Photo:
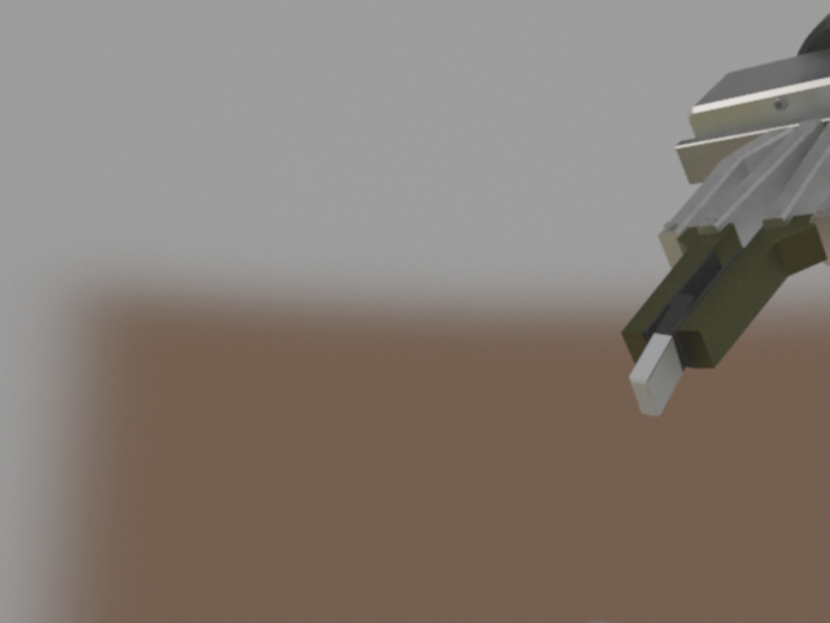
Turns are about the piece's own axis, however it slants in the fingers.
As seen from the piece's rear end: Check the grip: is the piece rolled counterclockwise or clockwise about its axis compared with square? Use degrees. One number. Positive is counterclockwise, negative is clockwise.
+13.2
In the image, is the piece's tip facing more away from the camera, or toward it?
Toward
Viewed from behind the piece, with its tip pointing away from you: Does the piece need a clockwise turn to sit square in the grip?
Yes
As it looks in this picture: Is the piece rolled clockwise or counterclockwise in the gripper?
Clockwise
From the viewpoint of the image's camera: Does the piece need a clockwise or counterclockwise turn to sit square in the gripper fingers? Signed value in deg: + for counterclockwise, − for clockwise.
+13.2
